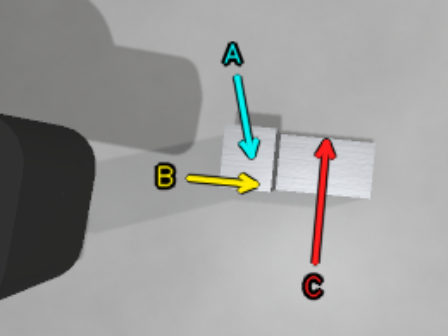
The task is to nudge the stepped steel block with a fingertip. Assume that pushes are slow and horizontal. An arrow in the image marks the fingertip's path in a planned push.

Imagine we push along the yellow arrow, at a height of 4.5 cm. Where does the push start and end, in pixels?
From (189, 178) to (255, 184)

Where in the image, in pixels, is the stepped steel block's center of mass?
(280, 161)

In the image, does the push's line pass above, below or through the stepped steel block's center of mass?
Below it

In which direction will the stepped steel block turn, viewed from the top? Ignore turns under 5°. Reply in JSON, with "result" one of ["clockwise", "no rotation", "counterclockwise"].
{"result": "counterclockwise"}
